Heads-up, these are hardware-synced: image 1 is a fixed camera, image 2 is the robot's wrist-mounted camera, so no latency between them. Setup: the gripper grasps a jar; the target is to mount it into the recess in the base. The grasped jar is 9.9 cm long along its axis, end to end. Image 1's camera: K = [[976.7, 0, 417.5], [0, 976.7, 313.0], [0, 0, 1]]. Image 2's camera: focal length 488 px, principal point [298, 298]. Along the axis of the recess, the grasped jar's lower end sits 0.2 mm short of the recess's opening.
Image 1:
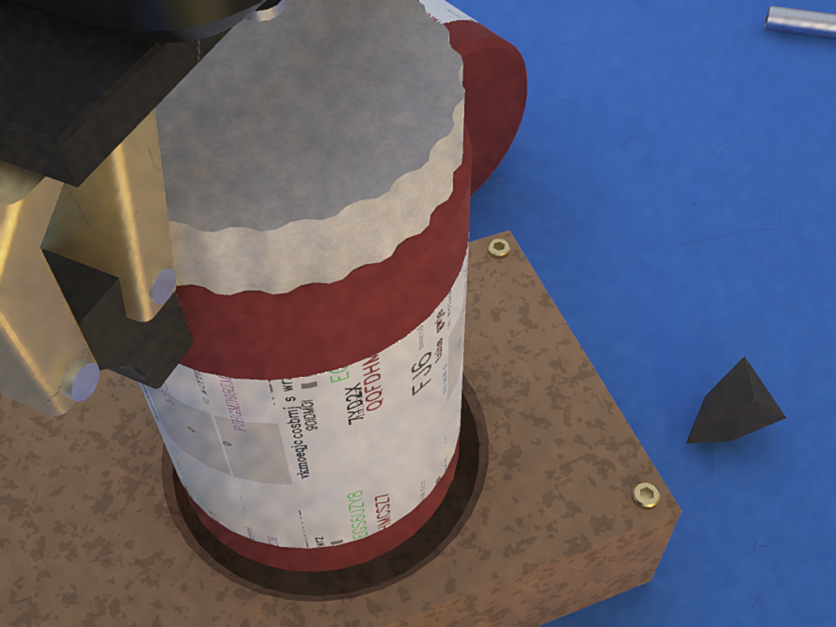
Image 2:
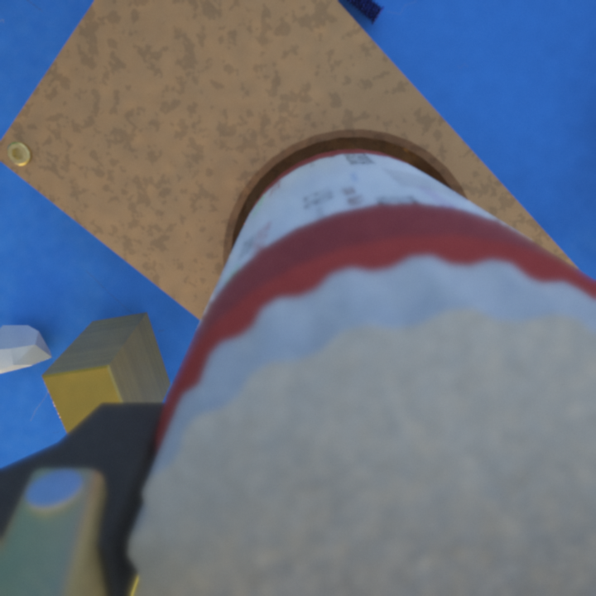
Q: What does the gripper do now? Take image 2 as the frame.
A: It's lined up and straight, so push it straight in.
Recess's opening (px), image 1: [325, 443]
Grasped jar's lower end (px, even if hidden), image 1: [321, 444]
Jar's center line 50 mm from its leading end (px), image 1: [296, 300]
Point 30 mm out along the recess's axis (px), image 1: [312, 364]
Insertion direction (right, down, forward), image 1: [0.01, 0.62, 0.79]
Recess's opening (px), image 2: [349, 263]
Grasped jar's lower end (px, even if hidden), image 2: [347, 260]
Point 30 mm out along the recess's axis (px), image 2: [362, 305]
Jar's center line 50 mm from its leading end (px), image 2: [371, 344]
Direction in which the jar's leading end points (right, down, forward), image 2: [0.01, -0.38, 0.92]
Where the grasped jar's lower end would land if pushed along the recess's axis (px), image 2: [347, 260]
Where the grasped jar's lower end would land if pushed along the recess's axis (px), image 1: [321, 444]
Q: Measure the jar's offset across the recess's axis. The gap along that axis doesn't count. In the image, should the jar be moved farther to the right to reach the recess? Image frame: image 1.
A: Yes
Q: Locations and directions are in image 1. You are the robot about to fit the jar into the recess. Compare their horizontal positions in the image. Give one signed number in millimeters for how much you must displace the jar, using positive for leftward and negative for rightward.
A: -1.0 mm
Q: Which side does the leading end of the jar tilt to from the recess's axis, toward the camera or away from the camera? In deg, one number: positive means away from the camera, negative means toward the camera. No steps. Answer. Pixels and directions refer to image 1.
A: 0
